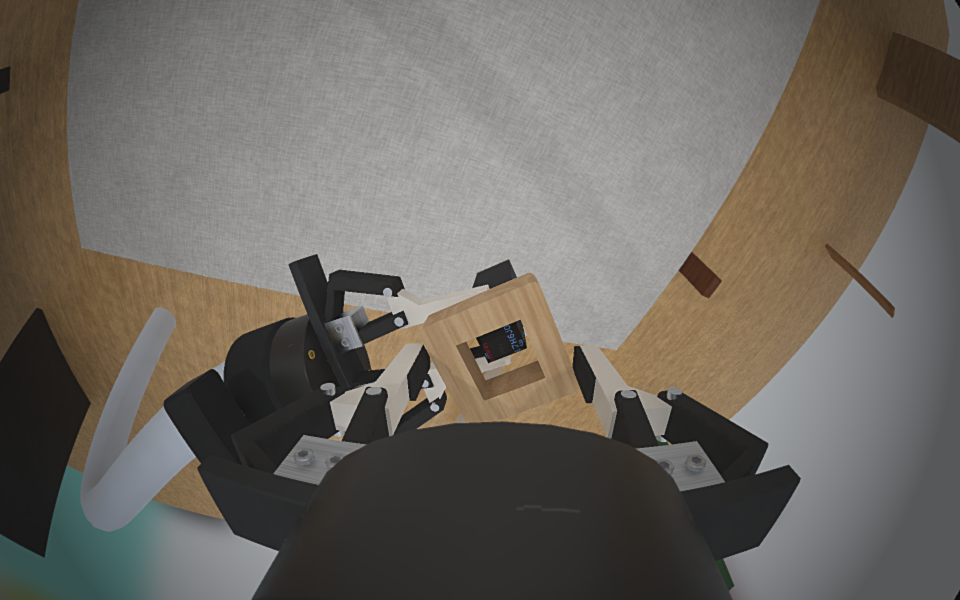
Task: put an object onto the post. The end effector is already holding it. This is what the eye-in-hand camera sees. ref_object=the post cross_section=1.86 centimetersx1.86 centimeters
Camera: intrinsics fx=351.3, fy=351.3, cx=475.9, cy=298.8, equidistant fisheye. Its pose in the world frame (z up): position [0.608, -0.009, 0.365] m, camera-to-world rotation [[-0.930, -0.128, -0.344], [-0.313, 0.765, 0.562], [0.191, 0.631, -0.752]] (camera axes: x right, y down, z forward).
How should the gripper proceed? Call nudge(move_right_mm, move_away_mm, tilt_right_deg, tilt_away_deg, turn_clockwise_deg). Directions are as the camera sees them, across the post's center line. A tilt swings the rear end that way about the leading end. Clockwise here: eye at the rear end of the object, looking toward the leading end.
nudge(-0.9, -2.3, 0, 0, 0)

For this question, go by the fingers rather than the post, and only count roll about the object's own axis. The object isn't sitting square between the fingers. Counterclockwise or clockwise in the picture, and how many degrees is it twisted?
Counterclockwise, 24°

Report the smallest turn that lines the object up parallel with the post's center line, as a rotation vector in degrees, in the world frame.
[0, 0, 0]

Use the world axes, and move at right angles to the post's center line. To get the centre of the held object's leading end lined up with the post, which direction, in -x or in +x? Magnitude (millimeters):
+x, 1.3 mm

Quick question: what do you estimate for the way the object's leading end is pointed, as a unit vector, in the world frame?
[-0.36, 0.32, -0.88]

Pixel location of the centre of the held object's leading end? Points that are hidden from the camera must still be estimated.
(501, 344)

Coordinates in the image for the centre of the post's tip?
(499, 339)

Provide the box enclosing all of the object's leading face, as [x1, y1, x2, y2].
[425, 270, 572, 407]

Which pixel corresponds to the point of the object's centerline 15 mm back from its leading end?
(501, 359)

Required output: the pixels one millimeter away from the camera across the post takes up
2.2

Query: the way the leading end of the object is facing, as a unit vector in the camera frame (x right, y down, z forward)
[0.06, -0.26, 0.96]

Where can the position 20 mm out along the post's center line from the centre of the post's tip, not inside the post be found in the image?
(498, 359)
